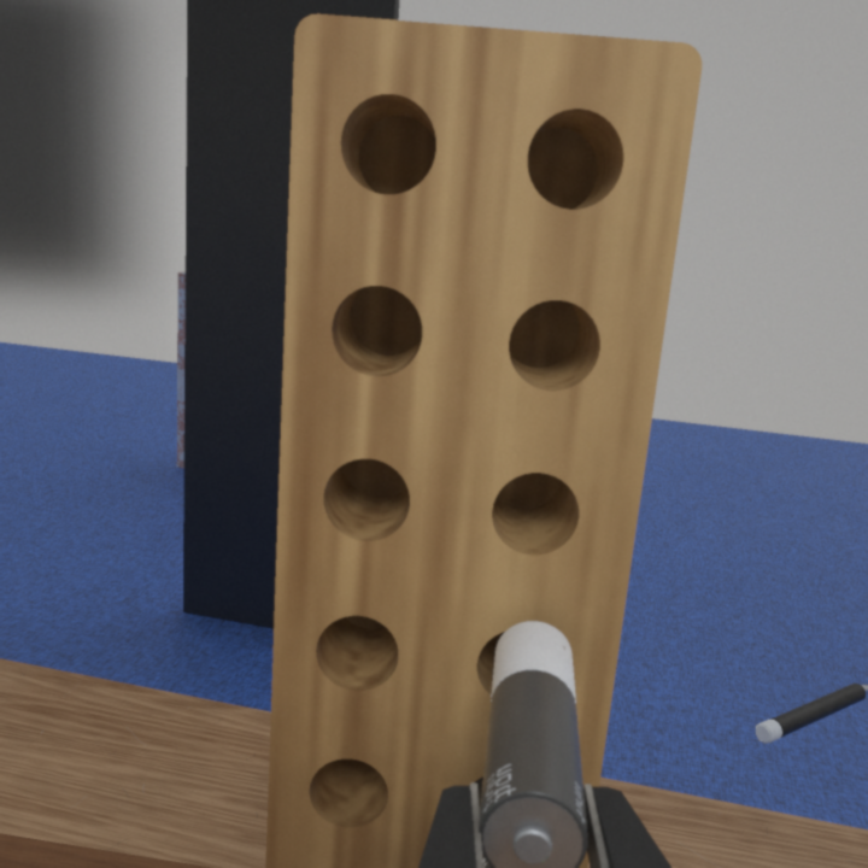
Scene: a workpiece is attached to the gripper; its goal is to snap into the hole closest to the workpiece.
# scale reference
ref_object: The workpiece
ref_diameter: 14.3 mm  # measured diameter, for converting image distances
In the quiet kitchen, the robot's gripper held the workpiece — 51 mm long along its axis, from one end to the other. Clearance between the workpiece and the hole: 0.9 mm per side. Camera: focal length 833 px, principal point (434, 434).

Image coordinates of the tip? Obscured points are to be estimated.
(533, 655)
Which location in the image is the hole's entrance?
(518, 667)
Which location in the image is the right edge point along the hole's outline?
(559, 661)
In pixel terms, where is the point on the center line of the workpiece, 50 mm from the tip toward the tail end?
(532, 841)
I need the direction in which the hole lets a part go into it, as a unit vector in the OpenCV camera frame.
[0.03, -0.24, 0.97]
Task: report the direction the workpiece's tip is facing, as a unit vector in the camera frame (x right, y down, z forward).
[0.12, -0.23, 0.97]
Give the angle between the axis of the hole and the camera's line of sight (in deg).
29 degrees
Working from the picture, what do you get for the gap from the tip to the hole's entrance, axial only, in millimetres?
3.3 mm
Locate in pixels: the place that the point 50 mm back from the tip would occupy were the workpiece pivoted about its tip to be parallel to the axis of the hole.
(567, 845)
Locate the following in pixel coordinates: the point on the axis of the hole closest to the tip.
(519, 676)
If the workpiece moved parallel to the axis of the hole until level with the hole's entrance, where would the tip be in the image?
(532, 646)
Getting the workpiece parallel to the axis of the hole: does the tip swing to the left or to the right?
left
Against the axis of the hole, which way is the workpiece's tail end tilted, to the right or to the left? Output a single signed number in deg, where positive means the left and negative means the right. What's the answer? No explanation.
5
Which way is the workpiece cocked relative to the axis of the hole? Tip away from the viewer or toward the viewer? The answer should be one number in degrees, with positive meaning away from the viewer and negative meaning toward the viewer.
1
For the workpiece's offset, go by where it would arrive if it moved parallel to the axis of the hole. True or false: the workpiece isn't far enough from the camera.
True
